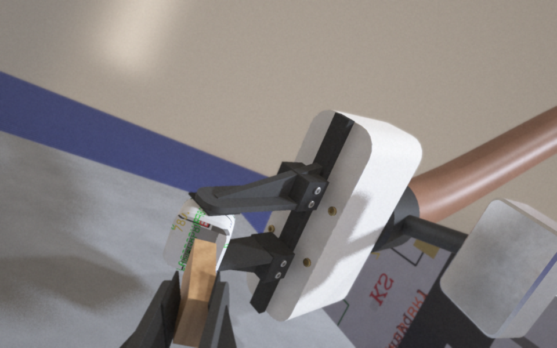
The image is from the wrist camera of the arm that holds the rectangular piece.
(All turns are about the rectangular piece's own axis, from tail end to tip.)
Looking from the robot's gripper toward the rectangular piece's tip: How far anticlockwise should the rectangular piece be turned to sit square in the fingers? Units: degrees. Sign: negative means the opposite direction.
+20
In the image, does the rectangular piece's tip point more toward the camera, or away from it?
Away
